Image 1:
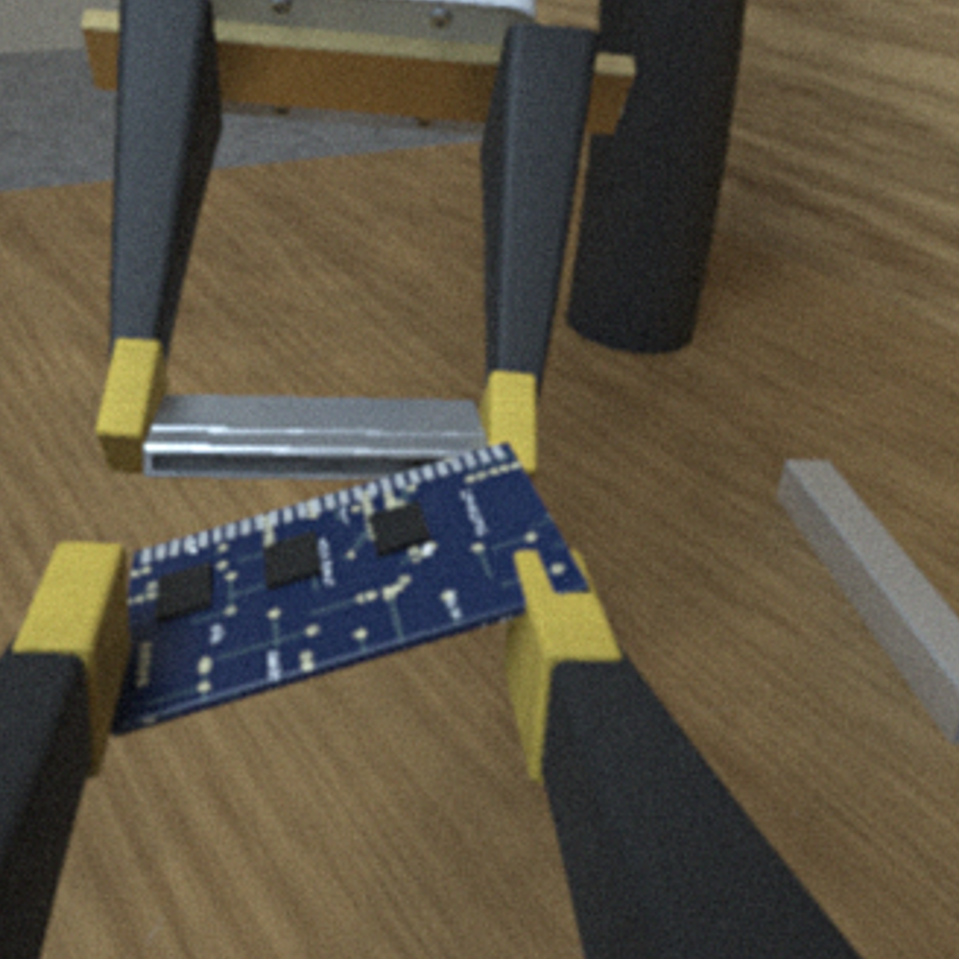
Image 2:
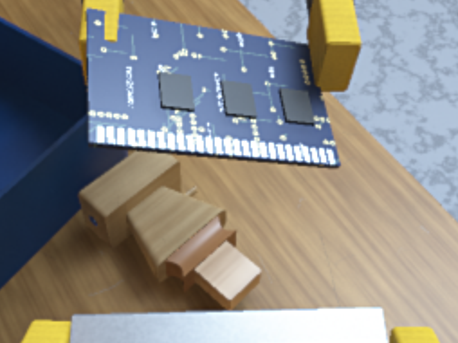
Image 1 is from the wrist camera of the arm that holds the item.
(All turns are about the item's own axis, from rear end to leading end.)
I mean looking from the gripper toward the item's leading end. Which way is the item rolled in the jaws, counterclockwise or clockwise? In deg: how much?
17° counterclockwise
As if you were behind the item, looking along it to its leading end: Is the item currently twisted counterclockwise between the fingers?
Yes
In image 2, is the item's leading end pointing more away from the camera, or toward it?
Toward
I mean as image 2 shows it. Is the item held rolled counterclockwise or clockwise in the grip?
Clockwise
